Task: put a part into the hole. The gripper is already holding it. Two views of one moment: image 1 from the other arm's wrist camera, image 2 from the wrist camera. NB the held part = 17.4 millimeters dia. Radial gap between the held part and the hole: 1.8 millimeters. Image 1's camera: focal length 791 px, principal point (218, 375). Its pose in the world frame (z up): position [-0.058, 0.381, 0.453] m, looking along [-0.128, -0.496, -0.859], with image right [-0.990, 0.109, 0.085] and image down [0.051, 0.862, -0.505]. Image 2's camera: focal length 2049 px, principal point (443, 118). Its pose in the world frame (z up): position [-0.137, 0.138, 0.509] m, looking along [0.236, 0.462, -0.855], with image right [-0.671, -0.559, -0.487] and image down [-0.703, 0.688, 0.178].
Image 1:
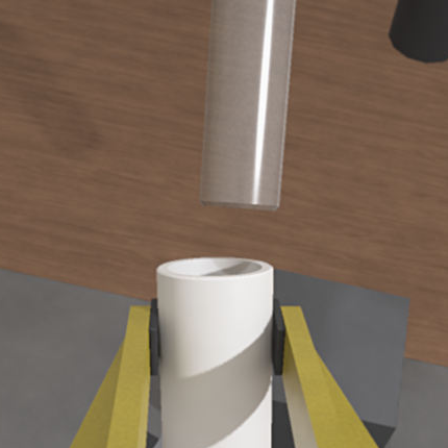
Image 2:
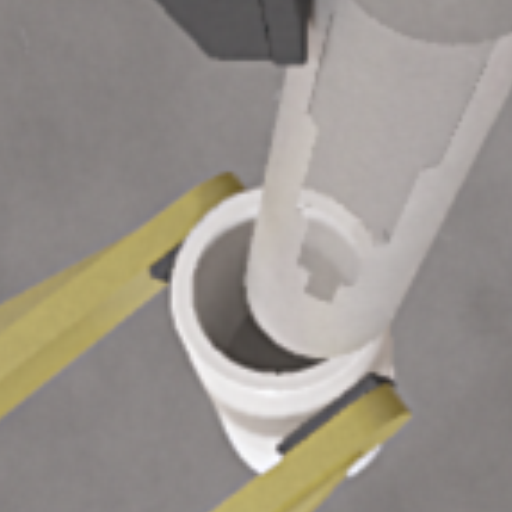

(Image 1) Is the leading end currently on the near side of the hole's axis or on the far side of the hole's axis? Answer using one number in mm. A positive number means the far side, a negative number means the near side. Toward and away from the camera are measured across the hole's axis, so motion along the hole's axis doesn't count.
3.3
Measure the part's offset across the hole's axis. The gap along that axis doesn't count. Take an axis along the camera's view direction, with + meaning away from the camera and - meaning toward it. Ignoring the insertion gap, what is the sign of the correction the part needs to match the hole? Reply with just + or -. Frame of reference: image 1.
-
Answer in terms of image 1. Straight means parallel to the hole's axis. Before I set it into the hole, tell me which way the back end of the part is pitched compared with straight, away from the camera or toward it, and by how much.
Away from the camera by 6°
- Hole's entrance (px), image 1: (214, 267)
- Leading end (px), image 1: (239, 208)
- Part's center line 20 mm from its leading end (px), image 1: (245, 112)
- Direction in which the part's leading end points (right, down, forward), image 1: [-0.07, 0.98, 0.21]
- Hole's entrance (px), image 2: (279, 287)
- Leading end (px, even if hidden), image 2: (323, 283)
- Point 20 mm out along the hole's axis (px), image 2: (267, 242)
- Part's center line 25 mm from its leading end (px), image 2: (344, 222)
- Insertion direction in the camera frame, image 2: [-0.01, 0.33, 0.94]
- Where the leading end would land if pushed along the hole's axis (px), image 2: (327, 309)
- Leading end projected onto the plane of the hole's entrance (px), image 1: (239, 264)
